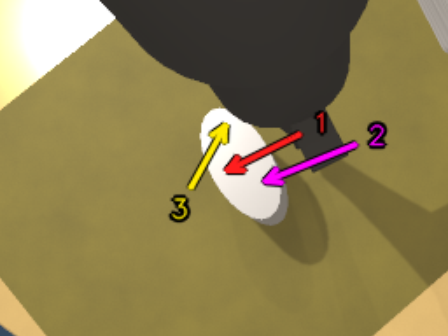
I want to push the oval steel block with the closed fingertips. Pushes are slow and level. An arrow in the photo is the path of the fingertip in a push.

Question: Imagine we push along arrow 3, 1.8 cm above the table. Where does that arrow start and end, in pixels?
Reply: From [191, 187] to [225, 125]

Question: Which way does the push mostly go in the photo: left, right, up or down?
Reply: up

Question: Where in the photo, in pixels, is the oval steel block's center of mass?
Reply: [246, 169]

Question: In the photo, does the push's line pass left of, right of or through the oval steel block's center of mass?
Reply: Left of it

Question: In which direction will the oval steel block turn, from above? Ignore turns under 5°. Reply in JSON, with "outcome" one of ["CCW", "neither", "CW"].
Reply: {"outcome": "CW"}
